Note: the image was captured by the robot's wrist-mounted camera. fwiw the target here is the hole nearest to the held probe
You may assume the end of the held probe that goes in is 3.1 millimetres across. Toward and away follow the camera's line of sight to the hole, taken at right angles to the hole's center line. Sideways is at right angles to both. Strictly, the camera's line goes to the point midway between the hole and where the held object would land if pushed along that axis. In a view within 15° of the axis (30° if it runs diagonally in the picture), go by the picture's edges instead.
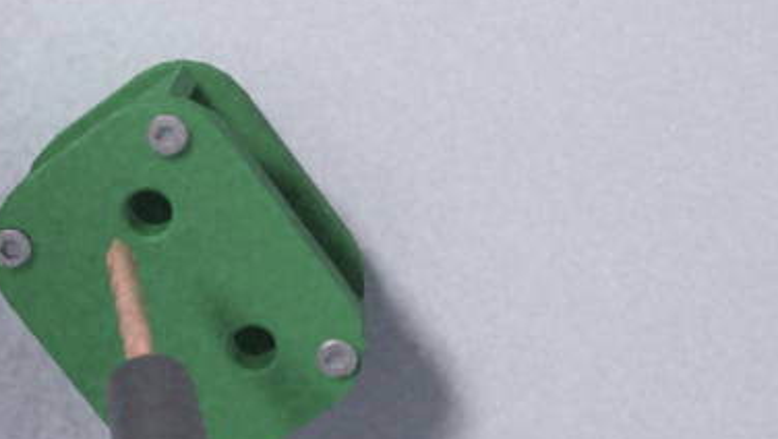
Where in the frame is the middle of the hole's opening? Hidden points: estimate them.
[148, 214]

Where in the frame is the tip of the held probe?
[116, 239]

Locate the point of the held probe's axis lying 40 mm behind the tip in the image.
[155, 422]

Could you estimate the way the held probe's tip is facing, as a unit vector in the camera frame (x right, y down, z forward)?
[-0.12, -0.47, 0.87]

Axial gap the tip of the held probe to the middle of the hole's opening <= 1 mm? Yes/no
no

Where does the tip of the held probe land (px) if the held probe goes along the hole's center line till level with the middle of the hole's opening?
[136, 198]

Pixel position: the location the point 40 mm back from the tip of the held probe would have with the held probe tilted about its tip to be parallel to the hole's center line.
[54, 369]

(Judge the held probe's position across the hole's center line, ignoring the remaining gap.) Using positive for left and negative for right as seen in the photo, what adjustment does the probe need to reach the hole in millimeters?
-2 mm

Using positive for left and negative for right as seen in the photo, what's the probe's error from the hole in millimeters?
+2 mm

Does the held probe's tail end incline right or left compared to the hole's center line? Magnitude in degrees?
right, 16°

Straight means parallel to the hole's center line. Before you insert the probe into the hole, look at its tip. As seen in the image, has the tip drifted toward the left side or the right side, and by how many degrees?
The left side, 16 degrees

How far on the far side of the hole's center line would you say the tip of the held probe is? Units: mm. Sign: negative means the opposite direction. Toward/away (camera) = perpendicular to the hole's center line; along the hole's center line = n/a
-1

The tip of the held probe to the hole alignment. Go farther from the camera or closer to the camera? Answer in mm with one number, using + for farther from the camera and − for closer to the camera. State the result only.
1

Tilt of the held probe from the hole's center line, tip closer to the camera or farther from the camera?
closer

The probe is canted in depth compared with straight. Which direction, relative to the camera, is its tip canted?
Toward the camera

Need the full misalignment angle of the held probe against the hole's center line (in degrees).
16°
